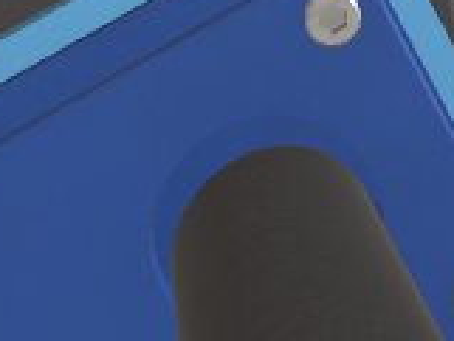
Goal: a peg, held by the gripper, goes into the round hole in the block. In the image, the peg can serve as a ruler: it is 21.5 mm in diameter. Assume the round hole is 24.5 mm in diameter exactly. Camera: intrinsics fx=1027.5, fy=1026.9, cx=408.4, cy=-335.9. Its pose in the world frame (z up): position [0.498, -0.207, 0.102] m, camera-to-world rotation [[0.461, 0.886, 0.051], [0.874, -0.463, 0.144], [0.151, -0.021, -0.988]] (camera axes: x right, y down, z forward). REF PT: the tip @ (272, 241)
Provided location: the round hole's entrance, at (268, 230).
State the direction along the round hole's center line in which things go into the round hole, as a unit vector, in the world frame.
[0.00, 0.00, -1.00]

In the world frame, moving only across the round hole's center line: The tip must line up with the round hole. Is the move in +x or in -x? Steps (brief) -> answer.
Move right ≈ -0.4 mm, along [0.43, 0.90, 0.00]
Move away from the camera ≈ -0.5 mm, along [0.90, -0.43, 0.00]
x: -0.4 × 0.43 + -0.5 × 0.9 = -0.6 mm
So: -x

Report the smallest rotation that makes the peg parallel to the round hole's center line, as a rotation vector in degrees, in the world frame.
[7, -3, 0]

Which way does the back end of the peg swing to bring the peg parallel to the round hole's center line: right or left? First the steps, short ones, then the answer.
Tip at (272, 241)
10 mm back along its center line: (288, 293)
If it were straight, that would be at (274, 297)
The difference has a component of 14.0 px right
At about 10.58 px/mm, that's 14.0 / 10.58 = 1.3 mm
Its back end leans asin(1.3 / 10) = 7° that way, so its tip points left
So: Left

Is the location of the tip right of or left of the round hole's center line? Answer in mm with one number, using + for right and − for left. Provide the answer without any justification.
0.4
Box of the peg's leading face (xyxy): [189, 156, 352, 327]
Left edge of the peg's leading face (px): (188, 257)
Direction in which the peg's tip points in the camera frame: [-0.28, 0.04, 0.96]
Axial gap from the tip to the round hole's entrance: 1.3 mm
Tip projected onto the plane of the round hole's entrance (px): (272, 235)
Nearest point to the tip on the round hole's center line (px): (268, 237)
